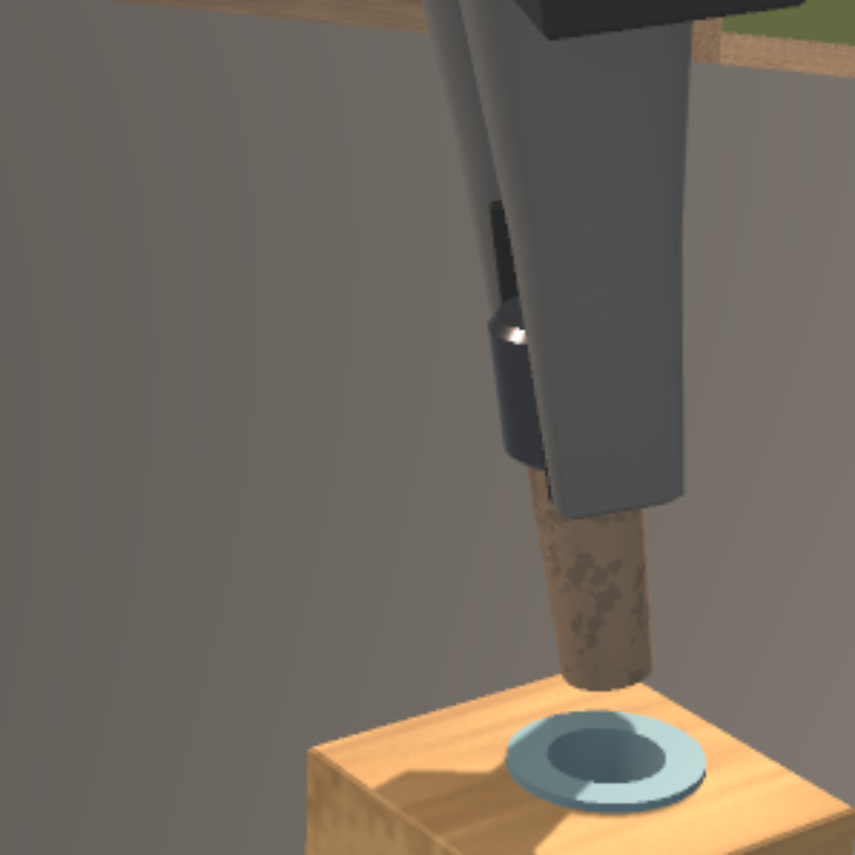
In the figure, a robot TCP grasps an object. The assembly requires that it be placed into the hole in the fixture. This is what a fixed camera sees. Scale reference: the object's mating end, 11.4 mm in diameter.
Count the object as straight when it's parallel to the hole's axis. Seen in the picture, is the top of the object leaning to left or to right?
left

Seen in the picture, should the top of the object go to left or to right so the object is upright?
right

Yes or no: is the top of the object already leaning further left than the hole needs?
yes

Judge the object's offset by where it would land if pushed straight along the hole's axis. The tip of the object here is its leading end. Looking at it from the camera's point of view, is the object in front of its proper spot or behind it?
behind
